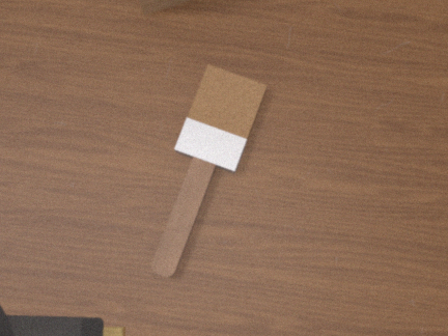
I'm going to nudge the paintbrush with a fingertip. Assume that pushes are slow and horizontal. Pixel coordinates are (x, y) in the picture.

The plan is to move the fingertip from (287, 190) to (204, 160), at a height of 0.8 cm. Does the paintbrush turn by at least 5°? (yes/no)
yes
